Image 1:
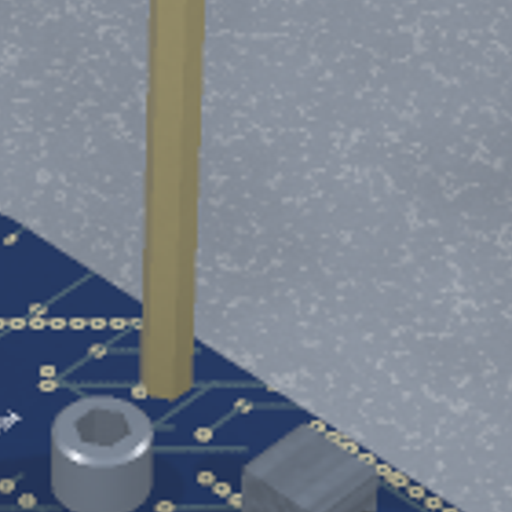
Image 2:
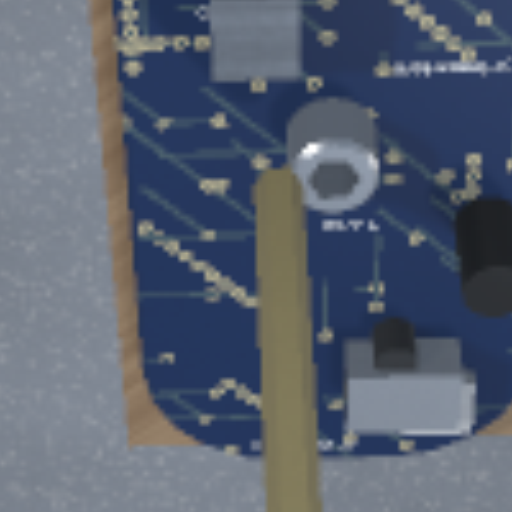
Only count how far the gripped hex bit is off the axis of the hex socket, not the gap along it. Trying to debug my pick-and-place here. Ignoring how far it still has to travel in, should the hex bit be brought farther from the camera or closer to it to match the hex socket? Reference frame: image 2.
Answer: Farther
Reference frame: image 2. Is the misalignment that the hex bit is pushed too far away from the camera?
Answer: No
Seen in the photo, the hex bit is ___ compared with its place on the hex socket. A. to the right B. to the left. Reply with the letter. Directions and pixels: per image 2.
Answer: B
